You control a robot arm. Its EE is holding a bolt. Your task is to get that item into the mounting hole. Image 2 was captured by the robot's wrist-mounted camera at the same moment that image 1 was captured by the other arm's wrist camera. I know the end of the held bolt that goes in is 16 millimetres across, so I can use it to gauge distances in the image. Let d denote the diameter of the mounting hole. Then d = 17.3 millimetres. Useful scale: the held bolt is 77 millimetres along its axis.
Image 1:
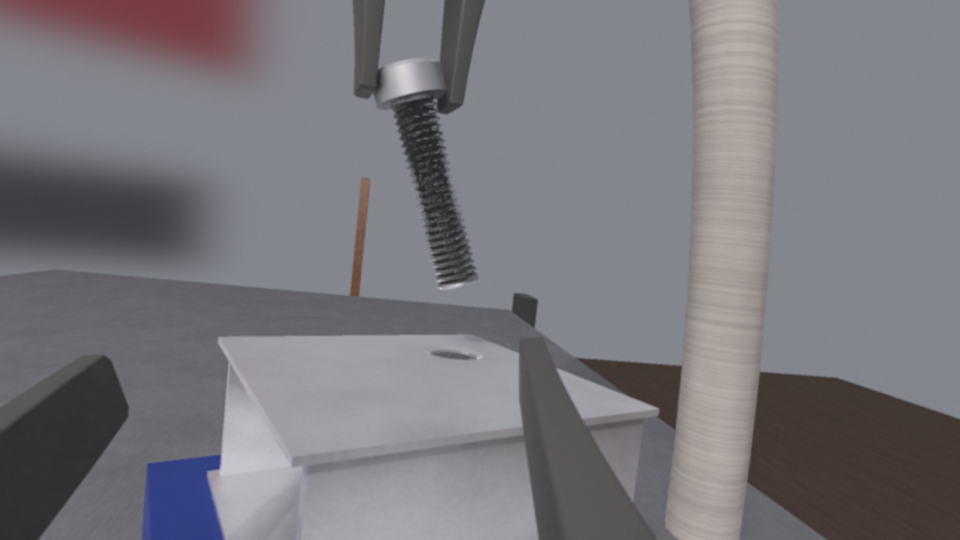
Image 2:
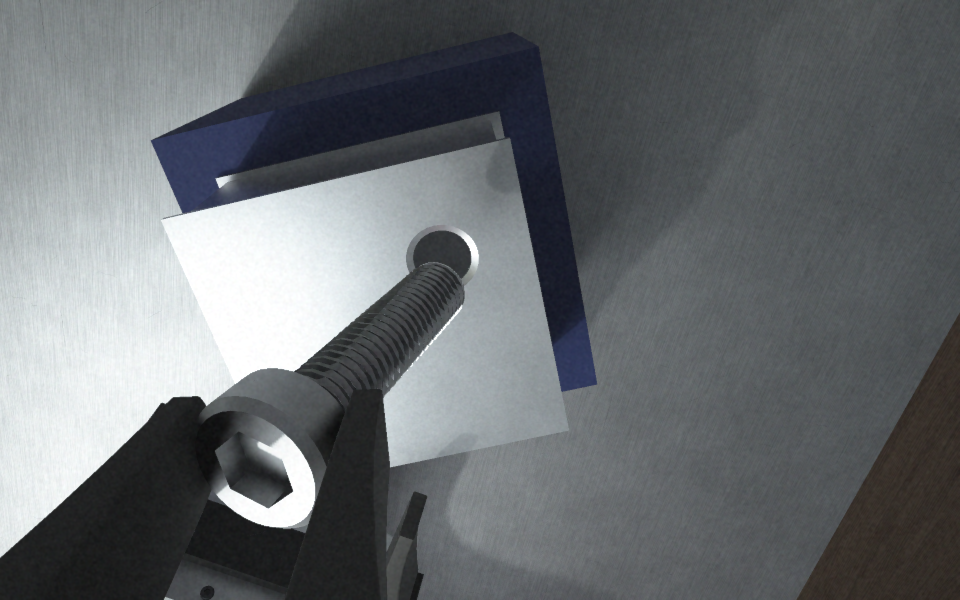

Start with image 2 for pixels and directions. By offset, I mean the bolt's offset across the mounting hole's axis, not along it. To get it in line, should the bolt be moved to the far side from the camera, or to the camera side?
To the far side from the camera, 1 mm.

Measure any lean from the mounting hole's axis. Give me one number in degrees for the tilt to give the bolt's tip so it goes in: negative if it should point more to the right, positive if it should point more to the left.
+21°

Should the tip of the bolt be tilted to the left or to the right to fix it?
The tip should be tilted to the left.

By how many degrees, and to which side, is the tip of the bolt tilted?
21° to the right

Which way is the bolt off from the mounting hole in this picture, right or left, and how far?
Left, 1 mm
